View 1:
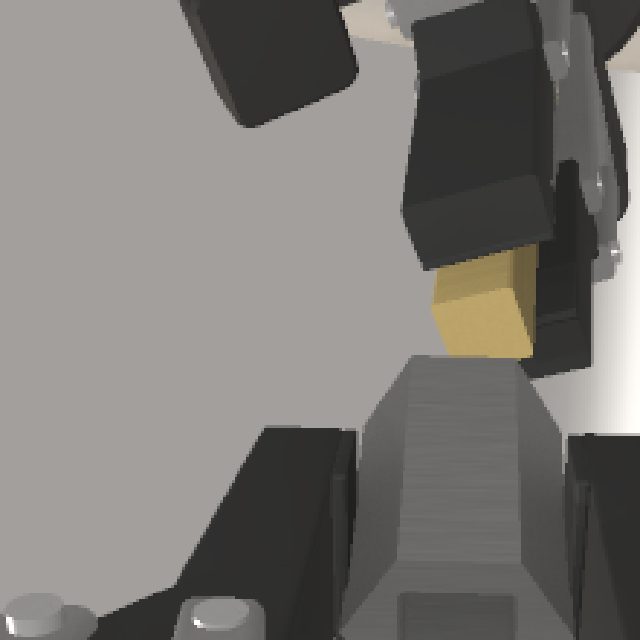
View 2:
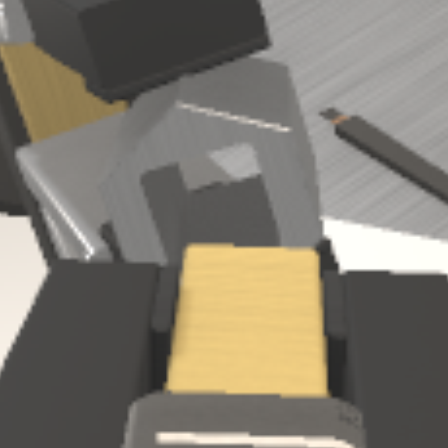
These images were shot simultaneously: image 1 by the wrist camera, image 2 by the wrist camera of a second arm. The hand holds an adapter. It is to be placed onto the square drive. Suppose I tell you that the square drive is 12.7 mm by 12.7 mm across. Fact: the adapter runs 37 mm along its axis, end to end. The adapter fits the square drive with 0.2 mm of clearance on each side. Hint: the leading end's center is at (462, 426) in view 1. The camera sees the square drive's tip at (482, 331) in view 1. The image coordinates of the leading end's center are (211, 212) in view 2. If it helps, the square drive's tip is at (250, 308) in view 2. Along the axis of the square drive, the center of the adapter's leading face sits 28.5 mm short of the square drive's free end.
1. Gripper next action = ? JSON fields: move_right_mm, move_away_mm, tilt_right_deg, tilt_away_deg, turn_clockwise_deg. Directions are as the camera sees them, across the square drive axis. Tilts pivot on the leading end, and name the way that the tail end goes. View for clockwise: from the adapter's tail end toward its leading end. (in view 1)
{"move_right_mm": 1.6, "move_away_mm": 4.4, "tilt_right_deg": -3, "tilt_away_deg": 1, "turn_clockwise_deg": -19}
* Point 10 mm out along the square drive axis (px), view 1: (479, 370)
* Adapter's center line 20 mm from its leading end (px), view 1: (459, 529)
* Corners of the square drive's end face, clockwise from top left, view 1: (429, 305), (511, 286), (534, 355), (455, 373)
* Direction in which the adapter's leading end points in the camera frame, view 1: [0.01, -0.68, 0.73]
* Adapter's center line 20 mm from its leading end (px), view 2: (216, 167)
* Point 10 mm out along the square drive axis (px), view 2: (251, 271)
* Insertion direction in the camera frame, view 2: [0.00, 0.42, -0.91]
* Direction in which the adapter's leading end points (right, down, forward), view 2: [0.01, 0.37, -0.93]
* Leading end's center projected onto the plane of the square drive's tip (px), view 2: (201, 308)
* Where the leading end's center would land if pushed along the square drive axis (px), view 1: (474, 305)
